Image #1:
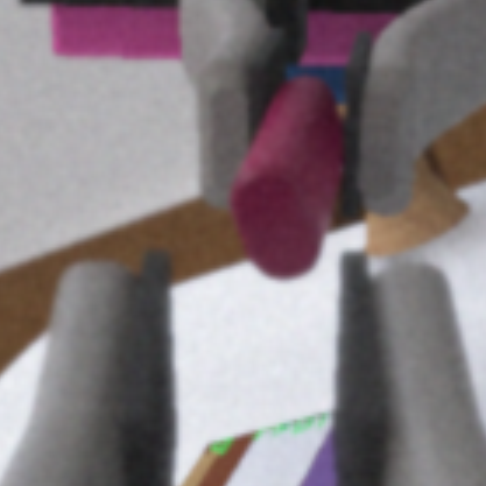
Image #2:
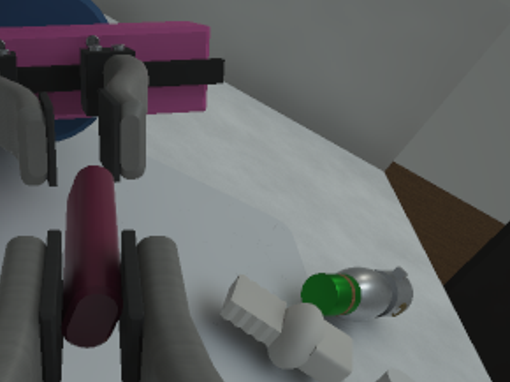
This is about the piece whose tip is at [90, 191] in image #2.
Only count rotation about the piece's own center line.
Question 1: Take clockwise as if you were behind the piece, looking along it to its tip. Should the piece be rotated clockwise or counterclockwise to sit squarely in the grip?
counterclockwise

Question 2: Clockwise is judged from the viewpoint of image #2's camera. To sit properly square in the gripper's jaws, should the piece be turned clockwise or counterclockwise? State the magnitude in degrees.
counterclockwise, 19°

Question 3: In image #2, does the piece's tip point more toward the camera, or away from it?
away

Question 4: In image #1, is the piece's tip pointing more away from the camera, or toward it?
toward
